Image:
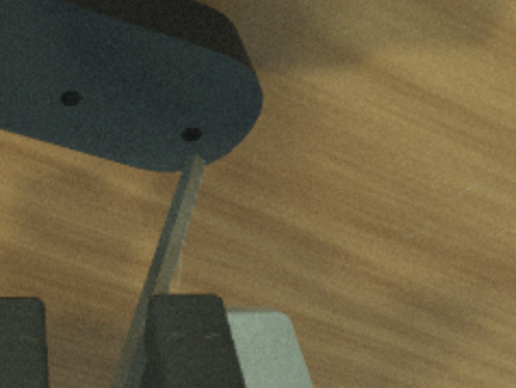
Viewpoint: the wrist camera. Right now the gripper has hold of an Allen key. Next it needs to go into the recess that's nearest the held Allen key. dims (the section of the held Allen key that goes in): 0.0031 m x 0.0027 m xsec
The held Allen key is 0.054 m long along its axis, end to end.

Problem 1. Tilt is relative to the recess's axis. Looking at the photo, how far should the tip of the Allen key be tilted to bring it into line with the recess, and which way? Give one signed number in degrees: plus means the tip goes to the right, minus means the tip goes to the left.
-21°
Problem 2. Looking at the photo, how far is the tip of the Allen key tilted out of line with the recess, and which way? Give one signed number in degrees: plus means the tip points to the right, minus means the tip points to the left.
21°
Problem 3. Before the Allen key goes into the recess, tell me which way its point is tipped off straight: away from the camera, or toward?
Away
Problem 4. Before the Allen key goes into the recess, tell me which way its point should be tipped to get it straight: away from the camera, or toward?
Toward
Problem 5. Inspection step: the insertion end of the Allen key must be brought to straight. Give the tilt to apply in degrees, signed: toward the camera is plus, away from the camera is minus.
20°
